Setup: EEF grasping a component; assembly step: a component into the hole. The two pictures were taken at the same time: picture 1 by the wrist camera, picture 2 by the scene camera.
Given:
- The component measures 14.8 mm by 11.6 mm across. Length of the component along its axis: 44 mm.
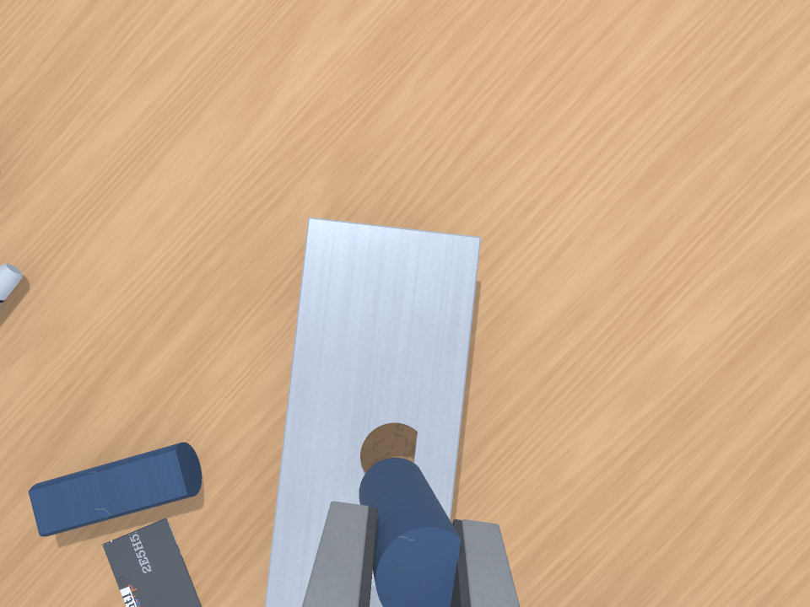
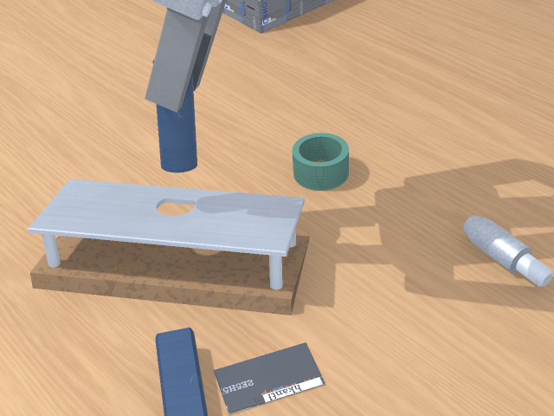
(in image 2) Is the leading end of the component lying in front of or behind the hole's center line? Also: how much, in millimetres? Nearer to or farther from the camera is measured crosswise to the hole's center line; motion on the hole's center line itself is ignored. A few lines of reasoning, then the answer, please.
Image 2: leading end at (179, 165), hole at (175, 205)
Image 1: leading end at (394, 493), hole at (394, 456)
Let g be the gap along the axis, d the offset away from image 2's camera, and s the offset to the right in image 2
s ≈ 3.1 mm
In image 2 it looks 16.1 mm out along the axis: 0.86 g + 0.51 d = 16.1
In image 1 it looks -0.9 mm across the axis (right is positive): 0.99 d + 0.12 s = -0.9
Solving: g = 19.5 mm, d = -1.3 mm
So: in front, 1.3 mm
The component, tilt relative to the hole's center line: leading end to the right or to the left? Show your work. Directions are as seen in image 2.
Leading end at (179, 165)
20 mm back along its center line: (176, 118)
If it were straight, that would be at (174, 120)
The difference has a component of 1.6 px to the right
At about 2.55 px/mm, that's 1.6 / 2.55 = 0.6 mm
Its tail end leans asin(0.6 / 20) = 2° that way, so its leading end points to the left
So: left
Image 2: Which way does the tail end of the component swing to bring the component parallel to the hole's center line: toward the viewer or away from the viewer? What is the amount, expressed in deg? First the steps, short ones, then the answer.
If it were straight, the component would be seen about 62° from end-on
It's seen about 66° from end-on
Its tail end leans 66 - 62 = 4° away from the viewer, so its leading end points toward the viewer
So: toward, 4 deg
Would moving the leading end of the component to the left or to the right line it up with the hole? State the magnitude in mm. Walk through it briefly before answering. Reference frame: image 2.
Leading end at (179, 165), hole at (175, 205)
Gap along the axis ≈ 19.5 mm
Pushed straight in, it lands at (183, 206)
Its miss has a component of 7.5 px to the right
Scale that way ≈ 2.4 px/mm
Offset = 7.5 / 2.4 = 3.1 mm
So: left, 3.1 mm
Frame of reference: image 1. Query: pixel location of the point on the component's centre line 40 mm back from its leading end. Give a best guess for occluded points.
(423, 568)
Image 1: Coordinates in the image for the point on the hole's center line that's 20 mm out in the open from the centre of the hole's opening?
(396, 477)
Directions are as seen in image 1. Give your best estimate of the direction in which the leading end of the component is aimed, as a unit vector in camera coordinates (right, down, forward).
[-0.12, 0.00, 0.99]
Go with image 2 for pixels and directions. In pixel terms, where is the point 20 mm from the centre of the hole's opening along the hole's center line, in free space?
(171, 163)
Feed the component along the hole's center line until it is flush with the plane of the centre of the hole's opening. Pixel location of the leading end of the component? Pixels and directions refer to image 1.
(392, 470)
